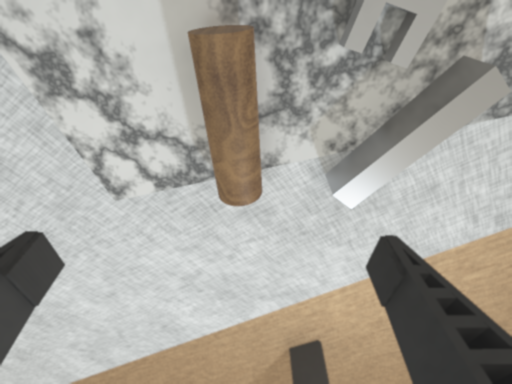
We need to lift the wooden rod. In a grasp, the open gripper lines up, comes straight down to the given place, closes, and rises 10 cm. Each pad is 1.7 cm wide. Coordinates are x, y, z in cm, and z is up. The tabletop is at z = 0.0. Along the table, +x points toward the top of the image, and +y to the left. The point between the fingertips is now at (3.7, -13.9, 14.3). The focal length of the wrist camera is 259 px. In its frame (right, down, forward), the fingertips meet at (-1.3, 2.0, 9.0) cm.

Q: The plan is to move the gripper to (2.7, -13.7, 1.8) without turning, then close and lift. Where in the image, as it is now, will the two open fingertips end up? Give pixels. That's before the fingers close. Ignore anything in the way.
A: (159, 123) and (305, 127)

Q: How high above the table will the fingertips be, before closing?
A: 1.8 cm

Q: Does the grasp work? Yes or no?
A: Yes

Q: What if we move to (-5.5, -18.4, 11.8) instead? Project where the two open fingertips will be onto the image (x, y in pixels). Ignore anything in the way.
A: (220, 309) and (388, 310)

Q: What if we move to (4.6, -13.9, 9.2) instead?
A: (110, 149) and (338, 154)

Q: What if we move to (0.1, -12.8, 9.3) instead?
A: (118, 218) and (306, 221)

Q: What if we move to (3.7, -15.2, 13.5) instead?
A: (107, 230) and (399, 233)

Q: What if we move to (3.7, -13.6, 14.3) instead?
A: (47, 248) and (364, 251)
